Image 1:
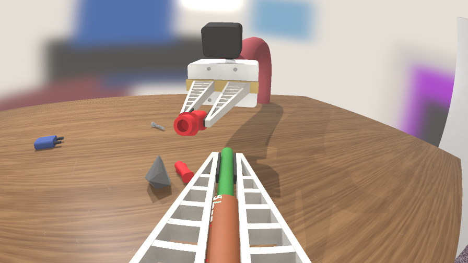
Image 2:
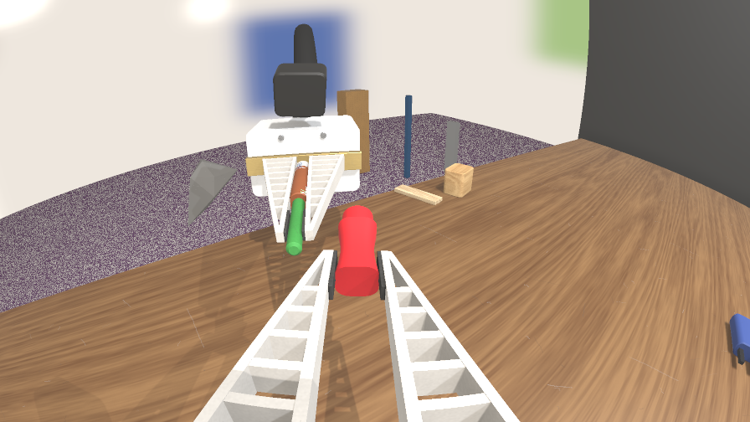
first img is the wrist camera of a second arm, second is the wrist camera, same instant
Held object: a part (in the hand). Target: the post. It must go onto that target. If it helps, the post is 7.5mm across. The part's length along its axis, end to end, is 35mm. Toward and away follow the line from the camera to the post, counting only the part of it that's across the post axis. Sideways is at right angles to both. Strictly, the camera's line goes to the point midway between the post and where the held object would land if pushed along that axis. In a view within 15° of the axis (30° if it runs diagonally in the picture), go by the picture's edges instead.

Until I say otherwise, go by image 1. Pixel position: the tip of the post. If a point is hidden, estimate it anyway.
(227, 151)

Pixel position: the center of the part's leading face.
(182, 125)

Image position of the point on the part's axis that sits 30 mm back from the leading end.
(196, 121)

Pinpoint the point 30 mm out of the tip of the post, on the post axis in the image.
(228, 134)

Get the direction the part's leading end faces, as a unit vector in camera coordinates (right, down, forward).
[-0.11, 0.15, -0.98]

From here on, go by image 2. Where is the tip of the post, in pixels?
(293, 250)

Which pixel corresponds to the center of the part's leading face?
(357, 217)

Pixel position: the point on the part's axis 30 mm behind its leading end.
(357, 270)

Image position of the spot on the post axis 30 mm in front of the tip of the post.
(290, 295)

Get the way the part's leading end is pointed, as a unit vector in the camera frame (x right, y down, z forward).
[-0.03, -0.61, 0.79]

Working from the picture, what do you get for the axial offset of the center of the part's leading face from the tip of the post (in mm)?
1.5 mm

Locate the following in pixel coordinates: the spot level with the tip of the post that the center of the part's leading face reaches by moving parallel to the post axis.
(357, 215)

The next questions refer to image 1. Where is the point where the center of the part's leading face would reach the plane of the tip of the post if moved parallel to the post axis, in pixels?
(182, 126)

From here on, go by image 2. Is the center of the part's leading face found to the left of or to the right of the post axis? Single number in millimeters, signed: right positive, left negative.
28.9

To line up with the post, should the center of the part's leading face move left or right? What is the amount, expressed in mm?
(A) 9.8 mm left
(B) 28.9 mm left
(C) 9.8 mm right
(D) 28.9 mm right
B

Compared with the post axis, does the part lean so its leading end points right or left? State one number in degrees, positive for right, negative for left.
7

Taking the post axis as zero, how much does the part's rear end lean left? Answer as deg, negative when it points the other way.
7

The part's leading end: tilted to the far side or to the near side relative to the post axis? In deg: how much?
near side, 11°

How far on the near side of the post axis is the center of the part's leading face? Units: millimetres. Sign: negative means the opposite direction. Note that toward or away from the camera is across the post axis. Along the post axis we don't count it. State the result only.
16.0

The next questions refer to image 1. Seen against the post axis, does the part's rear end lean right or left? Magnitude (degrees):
right, 10°

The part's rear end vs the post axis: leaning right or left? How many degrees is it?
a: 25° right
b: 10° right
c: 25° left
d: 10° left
b
